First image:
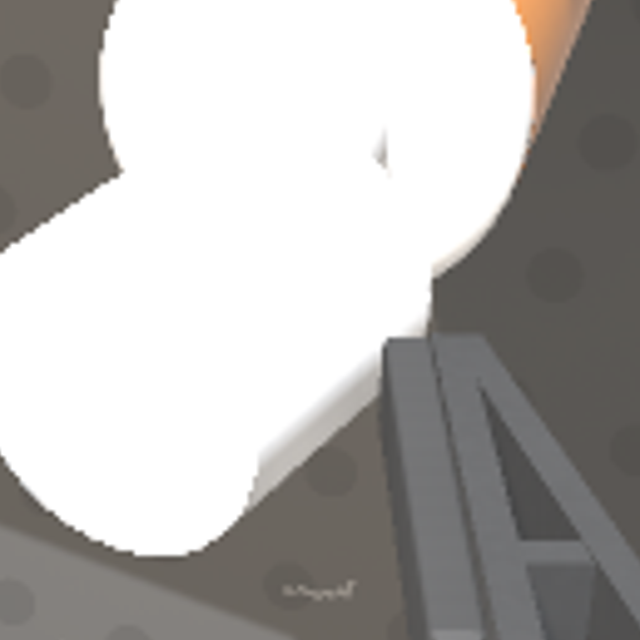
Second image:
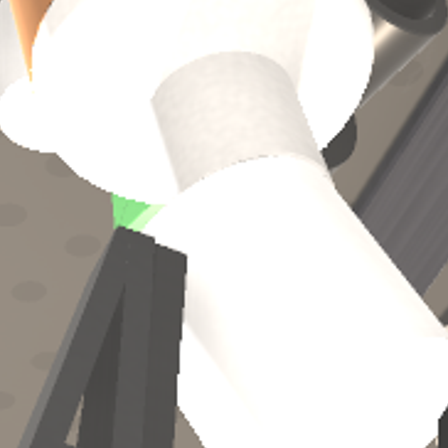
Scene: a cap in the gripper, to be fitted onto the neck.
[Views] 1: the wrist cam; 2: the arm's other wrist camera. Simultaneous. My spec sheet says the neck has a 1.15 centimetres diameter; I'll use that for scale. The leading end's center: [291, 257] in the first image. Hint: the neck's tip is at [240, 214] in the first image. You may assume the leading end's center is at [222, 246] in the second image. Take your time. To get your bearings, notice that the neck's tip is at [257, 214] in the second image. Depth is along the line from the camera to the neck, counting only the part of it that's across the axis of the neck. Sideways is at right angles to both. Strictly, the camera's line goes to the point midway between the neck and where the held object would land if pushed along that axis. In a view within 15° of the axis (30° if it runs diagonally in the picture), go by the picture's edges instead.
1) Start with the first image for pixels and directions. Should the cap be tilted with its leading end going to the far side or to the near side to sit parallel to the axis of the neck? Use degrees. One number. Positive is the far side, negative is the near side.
9
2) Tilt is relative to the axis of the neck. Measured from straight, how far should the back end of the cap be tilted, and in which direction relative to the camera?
9°, toward the camera
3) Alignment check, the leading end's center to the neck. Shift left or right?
left
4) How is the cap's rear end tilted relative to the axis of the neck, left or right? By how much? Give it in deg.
14 degrees left
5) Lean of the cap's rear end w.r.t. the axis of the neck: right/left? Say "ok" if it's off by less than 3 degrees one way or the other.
left
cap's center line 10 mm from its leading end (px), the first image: [186, 337]
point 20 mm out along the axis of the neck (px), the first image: [128, 389]
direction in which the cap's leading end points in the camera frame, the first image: [0.55, -0.47, 0.69]
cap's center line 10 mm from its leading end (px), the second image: [297, 351]
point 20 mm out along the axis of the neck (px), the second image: [334, 429]
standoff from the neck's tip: 4.1 mm
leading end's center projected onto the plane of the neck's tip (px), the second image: [208, 205]
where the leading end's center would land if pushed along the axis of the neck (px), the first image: [310, 224]
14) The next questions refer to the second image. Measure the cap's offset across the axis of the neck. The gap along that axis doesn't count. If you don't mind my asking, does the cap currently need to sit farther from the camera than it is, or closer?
farther
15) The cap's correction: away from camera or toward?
Away from the camera.
